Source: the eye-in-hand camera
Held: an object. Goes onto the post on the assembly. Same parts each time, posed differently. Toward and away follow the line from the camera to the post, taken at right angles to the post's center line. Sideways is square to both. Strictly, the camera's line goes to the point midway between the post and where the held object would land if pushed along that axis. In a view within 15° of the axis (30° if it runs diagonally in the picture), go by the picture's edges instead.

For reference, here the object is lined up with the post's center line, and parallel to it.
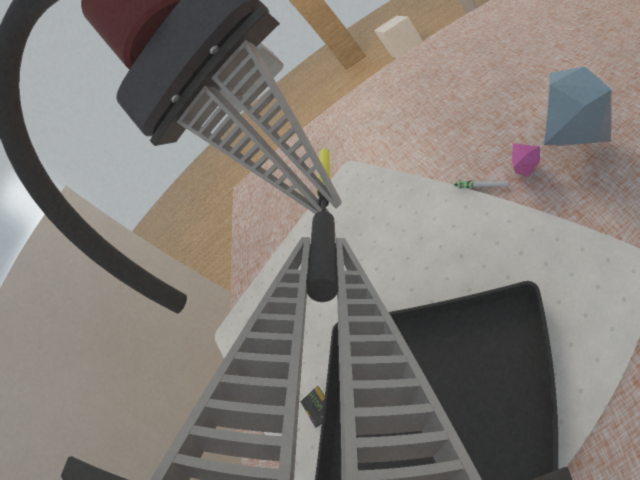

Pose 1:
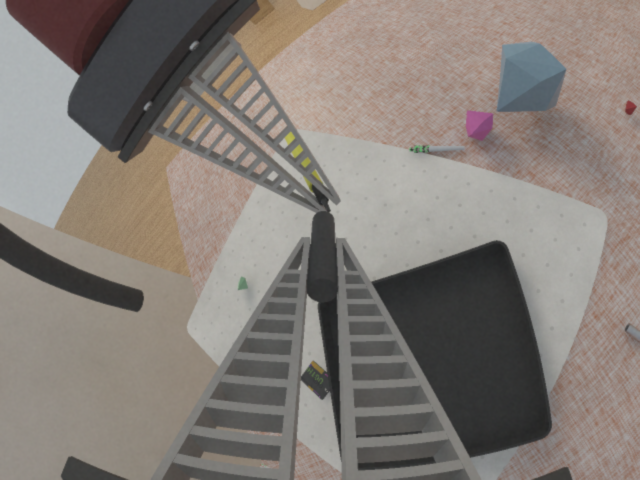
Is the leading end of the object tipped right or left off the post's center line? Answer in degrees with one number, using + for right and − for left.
11
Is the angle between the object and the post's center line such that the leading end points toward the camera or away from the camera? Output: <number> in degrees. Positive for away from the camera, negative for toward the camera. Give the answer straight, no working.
15
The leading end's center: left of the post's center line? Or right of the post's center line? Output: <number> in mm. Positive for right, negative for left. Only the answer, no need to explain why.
-4.6

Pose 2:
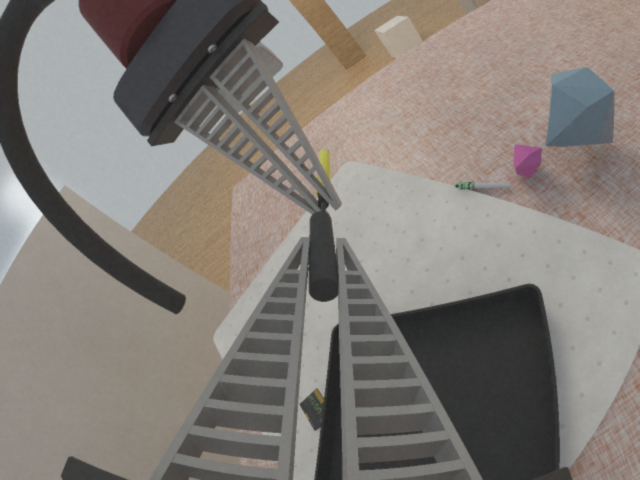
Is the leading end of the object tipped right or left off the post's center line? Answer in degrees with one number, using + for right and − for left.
-2
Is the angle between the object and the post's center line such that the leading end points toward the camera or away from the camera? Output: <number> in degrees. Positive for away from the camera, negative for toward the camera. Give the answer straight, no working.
0
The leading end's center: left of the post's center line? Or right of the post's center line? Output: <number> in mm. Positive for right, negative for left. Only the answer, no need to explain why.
-1.2

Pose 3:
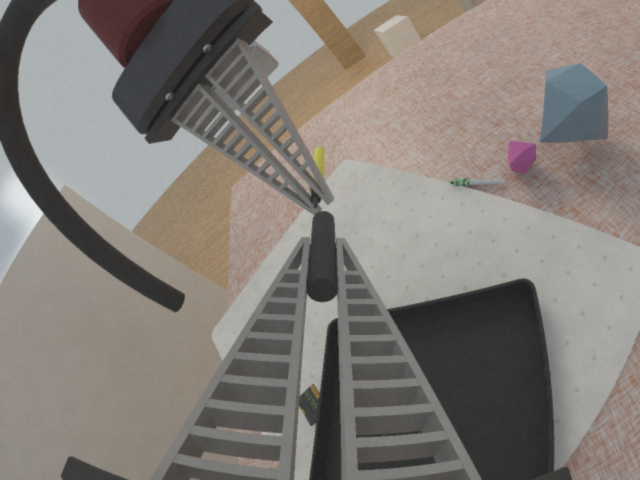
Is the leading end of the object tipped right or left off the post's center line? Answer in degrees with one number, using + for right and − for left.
0
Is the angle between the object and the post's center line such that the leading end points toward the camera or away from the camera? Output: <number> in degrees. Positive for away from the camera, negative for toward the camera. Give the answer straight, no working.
0
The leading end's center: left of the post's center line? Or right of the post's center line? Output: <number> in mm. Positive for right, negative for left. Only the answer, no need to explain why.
4.3

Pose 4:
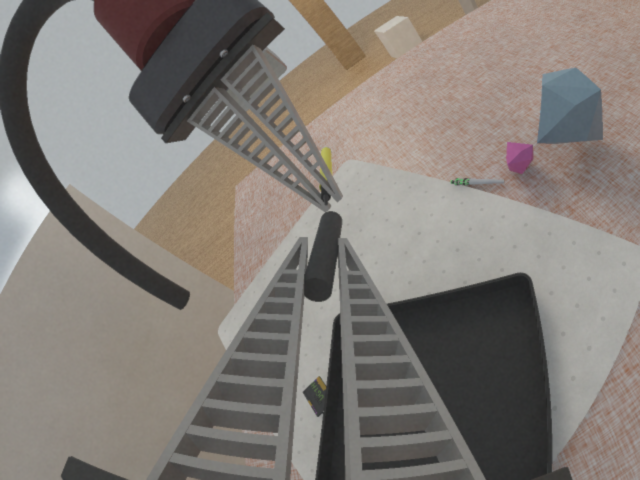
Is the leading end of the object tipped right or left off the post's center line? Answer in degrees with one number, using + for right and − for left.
6
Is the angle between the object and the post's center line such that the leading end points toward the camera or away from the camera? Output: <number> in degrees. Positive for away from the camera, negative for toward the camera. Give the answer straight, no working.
0
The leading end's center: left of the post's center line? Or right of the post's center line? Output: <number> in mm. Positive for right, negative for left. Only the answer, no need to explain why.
2.6

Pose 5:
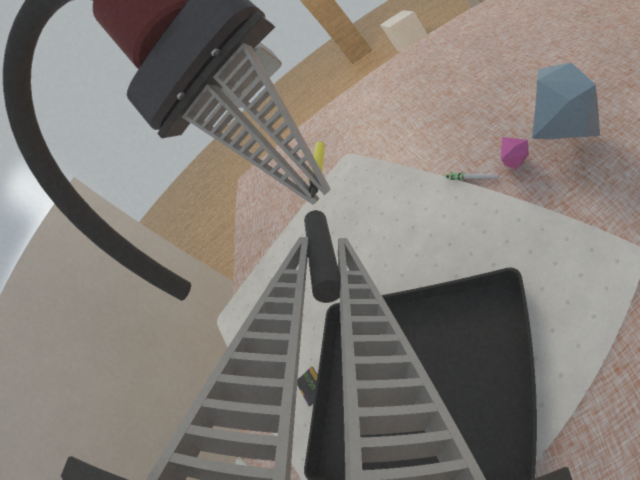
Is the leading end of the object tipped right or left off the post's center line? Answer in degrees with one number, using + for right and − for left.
-8
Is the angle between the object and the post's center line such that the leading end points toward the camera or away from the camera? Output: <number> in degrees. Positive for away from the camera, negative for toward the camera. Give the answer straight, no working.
1
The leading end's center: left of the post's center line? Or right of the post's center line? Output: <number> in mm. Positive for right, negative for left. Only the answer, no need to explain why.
2.8

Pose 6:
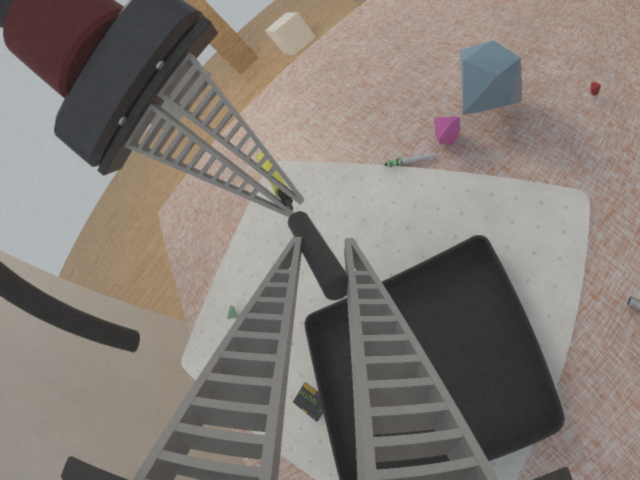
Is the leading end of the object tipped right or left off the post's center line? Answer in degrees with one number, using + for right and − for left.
0
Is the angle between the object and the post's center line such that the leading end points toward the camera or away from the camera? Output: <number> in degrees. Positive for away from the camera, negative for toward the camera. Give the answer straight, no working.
-2
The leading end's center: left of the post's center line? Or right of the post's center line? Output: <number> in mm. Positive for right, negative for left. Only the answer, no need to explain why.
-0.3

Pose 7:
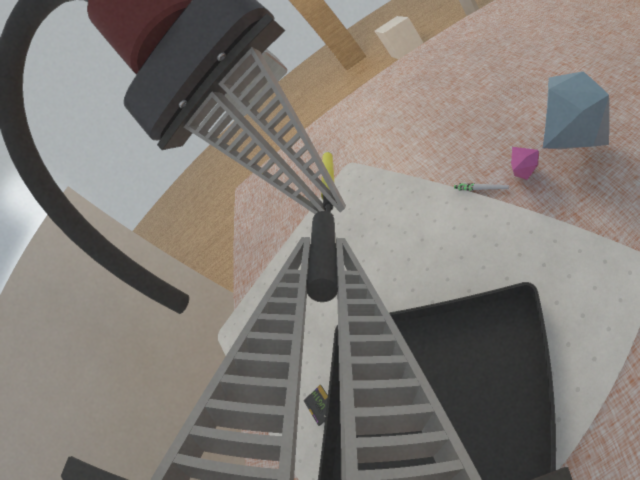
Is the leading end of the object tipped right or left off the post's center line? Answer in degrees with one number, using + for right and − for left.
0
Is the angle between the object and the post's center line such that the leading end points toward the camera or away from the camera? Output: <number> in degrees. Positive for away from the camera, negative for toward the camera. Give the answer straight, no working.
0
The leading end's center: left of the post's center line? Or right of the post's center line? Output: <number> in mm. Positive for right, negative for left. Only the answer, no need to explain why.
-2.5
